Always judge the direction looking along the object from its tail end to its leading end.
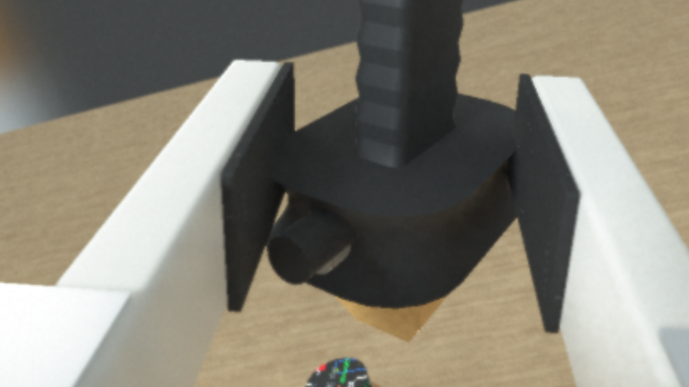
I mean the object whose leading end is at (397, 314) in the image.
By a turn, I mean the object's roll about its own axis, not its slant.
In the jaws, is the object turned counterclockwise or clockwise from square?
Clockwise
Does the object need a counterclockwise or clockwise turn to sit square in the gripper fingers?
Counterclockwise
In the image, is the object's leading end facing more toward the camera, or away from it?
Away
